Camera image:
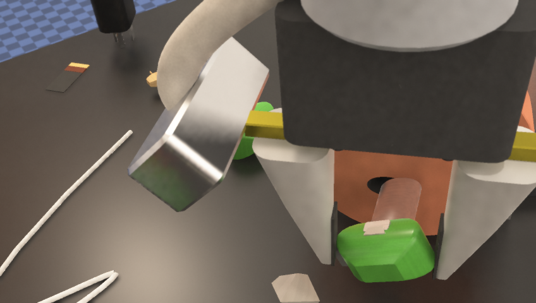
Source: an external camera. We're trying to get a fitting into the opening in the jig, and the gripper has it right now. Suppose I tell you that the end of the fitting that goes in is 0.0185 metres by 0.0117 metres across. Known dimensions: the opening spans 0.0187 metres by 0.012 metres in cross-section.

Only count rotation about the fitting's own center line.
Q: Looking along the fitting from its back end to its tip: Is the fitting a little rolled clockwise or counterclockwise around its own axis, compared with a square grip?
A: Counterclockwise
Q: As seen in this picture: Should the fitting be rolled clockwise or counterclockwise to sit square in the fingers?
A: Clockwise
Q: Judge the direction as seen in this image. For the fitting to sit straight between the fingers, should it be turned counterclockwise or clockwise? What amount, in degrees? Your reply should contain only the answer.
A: Clockwise, 25.5°
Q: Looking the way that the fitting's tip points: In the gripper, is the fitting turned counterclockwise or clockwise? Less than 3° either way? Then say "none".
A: Counterclockwise
